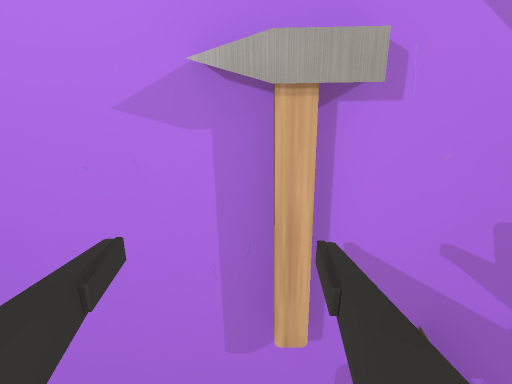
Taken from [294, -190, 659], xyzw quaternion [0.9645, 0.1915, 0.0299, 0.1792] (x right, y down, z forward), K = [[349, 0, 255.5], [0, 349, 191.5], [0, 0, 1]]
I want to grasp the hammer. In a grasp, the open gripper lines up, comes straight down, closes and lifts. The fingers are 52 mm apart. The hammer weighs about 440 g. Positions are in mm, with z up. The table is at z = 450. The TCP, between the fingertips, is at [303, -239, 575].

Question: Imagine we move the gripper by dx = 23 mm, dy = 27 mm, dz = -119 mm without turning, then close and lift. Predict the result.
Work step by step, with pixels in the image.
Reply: Open fingertips: [250, 118] and [341, 119]
Their height above the table: 6 mm
Way in: clear.
The fingers overlap it by 13 mm from their tips.
Width at the pads: 22 mm
Once gripped, the pads press on it head-on.
Weight: about 440 g
Center of mass: [301, 77], 23 mm horizontally from the middle of where it's gripped
The pads can hold that.
Answer: It's held firmly, and lifts cleanly.

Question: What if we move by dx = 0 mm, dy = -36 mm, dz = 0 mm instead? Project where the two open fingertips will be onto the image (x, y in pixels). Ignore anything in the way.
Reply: [95, 343] and [264, 346]

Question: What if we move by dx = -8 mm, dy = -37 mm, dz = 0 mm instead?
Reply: [68, 337] and [238, 340]
